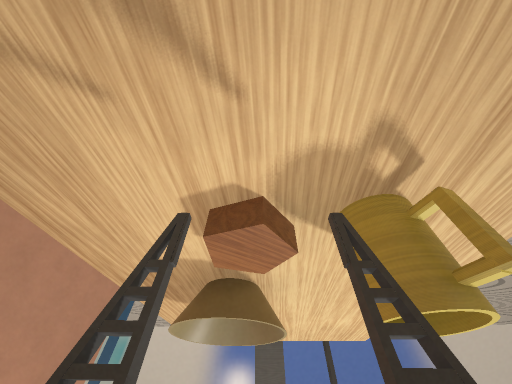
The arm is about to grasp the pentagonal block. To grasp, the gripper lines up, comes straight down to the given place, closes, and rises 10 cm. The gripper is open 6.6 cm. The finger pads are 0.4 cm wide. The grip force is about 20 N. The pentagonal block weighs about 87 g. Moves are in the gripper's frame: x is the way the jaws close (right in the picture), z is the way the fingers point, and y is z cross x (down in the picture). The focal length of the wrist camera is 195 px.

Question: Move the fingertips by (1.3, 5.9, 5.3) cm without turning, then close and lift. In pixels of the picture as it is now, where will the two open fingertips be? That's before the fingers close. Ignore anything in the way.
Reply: (236, 213) and (311, 213)

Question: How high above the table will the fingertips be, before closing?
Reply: 0.9 cm

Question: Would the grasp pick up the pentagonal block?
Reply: No.

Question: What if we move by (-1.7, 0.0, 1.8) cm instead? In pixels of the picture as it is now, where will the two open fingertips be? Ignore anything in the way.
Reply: (169, 190) and (289, 190)

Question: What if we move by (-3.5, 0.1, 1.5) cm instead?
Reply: (134, 195) and (255, 194)
